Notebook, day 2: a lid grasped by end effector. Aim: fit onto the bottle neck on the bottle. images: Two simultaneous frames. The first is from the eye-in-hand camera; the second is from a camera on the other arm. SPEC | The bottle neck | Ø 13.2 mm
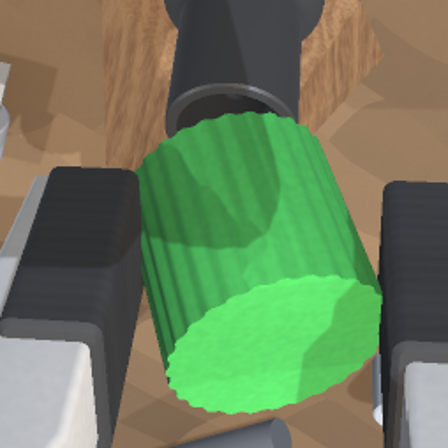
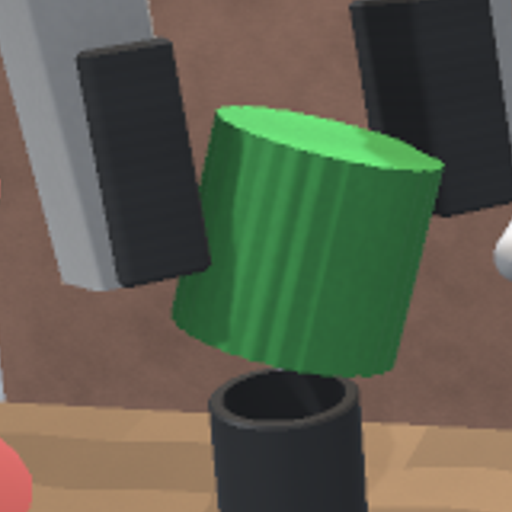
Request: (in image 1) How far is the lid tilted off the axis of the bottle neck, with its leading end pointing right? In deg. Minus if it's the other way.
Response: -19
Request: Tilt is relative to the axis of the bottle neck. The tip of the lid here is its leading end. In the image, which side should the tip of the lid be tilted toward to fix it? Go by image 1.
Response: Right
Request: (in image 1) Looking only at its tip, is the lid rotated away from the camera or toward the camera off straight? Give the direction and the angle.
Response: Away from the camera, 2°
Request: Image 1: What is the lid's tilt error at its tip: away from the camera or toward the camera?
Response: The tip is off by 2° away from the camera.
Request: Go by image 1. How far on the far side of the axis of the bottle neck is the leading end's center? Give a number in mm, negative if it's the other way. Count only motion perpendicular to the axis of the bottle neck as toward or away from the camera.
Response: 1.1
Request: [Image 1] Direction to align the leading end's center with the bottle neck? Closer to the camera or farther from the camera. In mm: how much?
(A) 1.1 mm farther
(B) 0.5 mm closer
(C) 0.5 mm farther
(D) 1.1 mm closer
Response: D
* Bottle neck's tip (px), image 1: [230, 131]
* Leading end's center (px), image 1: [226, 184]
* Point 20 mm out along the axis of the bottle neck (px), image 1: [213, 309]
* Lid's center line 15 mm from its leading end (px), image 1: [270, 318]
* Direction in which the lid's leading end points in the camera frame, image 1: [-0.23, -0.63, 0.74]
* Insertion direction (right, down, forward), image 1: [0.10, -0.66, 0.74]
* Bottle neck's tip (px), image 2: [284, 395]
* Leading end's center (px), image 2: [283, 338]
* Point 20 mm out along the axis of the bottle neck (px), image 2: [265, 177]
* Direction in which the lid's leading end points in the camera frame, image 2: [-0.25, 0.94, 0.22]
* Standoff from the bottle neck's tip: 5.7 mm
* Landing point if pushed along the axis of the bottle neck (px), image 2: [288, 399]
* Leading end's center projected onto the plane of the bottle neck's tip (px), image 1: [230, 138]
